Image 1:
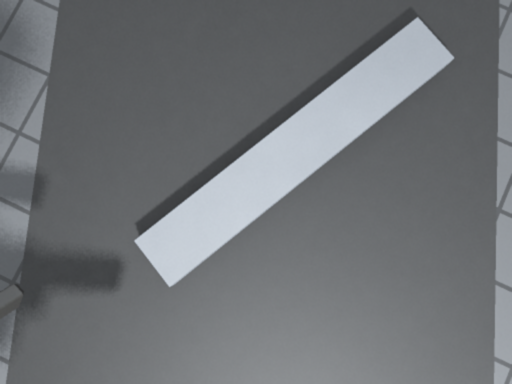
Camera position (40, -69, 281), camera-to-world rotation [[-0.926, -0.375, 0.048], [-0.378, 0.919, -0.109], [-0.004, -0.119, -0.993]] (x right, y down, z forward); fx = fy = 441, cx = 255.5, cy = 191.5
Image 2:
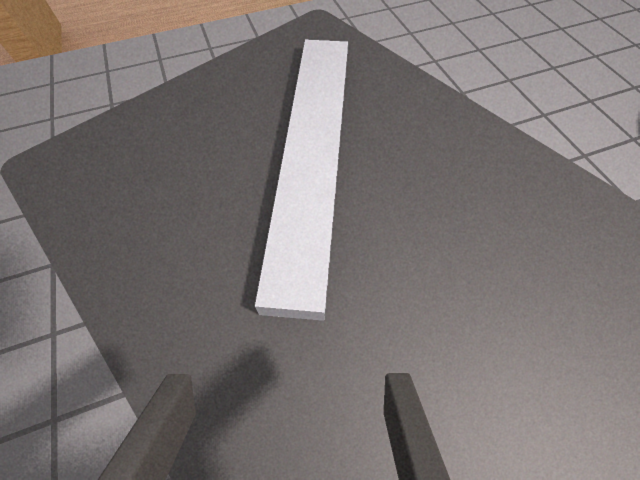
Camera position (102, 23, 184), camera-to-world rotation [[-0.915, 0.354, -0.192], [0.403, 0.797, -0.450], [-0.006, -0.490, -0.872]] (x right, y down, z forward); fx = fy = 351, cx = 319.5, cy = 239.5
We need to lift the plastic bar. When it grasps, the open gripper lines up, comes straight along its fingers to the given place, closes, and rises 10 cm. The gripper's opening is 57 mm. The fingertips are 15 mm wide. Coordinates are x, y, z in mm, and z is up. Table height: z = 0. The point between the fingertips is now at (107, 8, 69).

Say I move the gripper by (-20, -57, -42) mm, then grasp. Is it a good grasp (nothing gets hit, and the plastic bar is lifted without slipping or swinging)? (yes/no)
no

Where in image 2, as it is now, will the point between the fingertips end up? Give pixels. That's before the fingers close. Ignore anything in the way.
(291, 267)

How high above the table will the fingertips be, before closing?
27 mm

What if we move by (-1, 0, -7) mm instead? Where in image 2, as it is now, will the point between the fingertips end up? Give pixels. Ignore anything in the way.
(294, 392)

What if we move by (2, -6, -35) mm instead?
(286, 389)

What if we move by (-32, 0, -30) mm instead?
(371, 364)

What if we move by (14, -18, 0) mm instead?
(227, 355)
